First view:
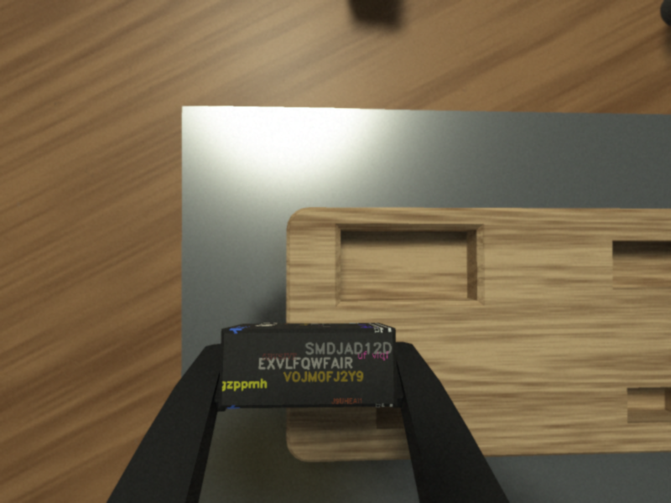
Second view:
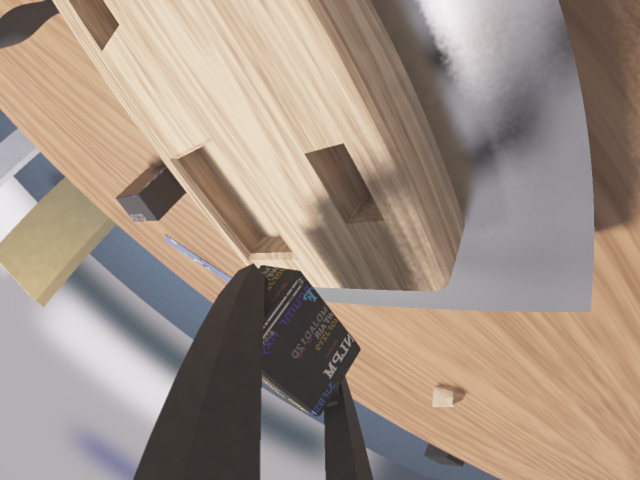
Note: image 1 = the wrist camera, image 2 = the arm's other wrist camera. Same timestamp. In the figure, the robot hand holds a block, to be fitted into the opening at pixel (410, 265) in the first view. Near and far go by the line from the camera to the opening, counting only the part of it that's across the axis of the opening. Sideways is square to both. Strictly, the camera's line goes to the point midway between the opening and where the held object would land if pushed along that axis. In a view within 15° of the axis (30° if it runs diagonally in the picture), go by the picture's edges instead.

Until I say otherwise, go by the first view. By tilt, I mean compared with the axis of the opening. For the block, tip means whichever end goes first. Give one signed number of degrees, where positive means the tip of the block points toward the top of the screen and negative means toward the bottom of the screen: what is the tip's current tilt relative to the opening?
-7
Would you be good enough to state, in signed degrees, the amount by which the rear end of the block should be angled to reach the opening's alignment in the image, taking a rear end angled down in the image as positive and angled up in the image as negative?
+7°
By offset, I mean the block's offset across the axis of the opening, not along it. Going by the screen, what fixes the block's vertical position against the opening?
Bring it higher
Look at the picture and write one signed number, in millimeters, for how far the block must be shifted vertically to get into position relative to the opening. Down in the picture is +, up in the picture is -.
-28 mm
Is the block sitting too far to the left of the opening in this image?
Yes
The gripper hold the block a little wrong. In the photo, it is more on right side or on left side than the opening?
Left side
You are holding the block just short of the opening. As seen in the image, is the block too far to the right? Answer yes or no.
No
